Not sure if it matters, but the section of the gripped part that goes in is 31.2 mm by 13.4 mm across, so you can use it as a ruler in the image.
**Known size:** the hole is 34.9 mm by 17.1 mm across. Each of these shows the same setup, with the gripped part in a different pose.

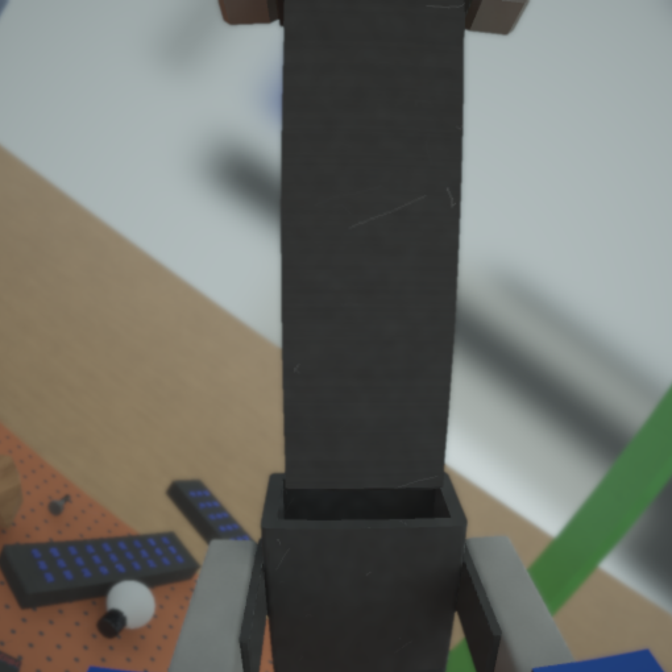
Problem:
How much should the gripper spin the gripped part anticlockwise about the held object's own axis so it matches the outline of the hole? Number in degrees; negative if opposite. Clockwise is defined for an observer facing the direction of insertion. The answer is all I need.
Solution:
0
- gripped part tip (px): (362, 477)
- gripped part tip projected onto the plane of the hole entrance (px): (362, 498)

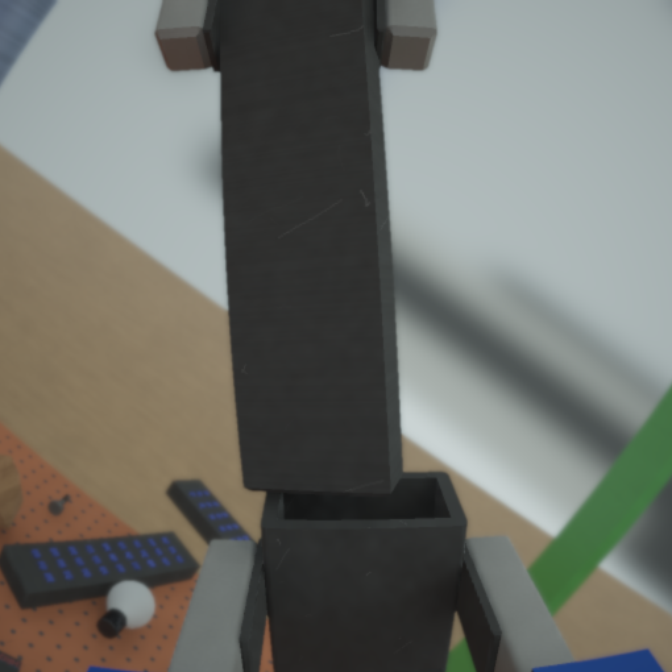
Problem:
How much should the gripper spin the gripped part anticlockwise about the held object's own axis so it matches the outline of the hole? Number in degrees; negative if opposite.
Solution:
+17
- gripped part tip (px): (324, 485)
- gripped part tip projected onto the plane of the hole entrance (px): (324, 497)

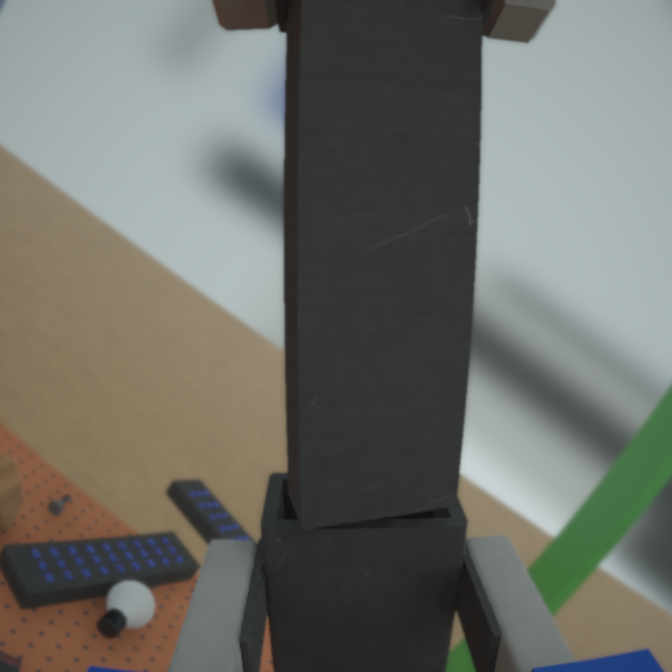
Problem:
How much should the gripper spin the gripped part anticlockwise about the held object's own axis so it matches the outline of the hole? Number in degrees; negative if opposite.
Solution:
-14
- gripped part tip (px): (371, 504)
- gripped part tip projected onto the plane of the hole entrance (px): (371, 513)
